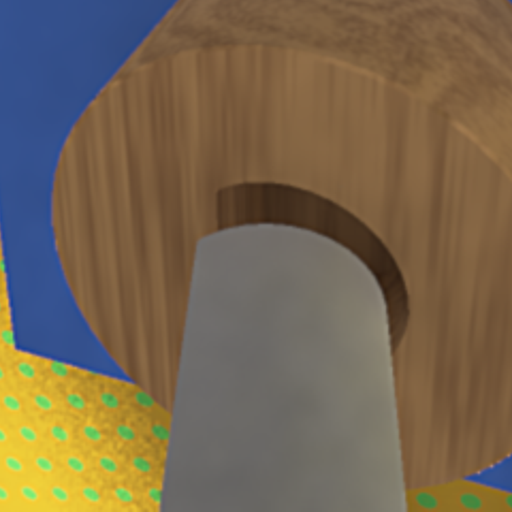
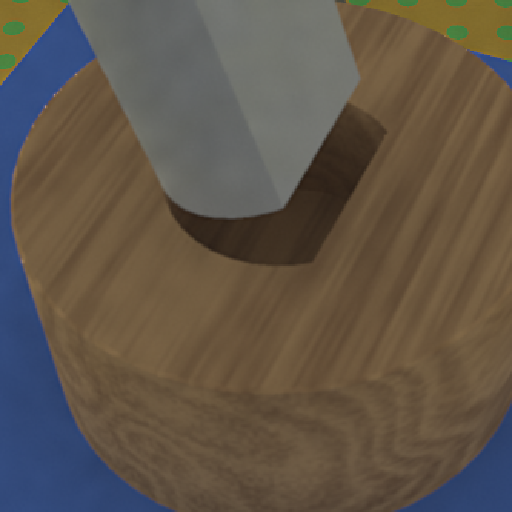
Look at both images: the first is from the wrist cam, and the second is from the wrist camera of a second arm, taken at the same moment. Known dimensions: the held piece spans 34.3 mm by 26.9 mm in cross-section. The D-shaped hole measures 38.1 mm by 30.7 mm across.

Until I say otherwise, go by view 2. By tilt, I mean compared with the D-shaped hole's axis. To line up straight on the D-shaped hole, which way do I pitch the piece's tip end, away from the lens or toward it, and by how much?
Away from the lens, 7°

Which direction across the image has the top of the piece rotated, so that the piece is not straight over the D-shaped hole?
Left

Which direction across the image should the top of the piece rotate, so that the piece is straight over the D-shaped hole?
Right

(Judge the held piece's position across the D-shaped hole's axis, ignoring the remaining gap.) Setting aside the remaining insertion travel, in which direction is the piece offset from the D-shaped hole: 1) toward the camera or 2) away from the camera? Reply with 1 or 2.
1

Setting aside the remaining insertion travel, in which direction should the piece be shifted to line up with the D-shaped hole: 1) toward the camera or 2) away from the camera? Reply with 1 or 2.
2

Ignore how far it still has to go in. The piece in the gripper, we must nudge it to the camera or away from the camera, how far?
Away from the camera, 3.3 mm.

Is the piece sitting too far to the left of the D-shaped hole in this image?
Yes

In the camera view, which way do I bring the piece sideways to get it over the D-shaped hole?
To the right

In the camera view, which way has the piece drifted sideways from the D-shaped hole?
To the left
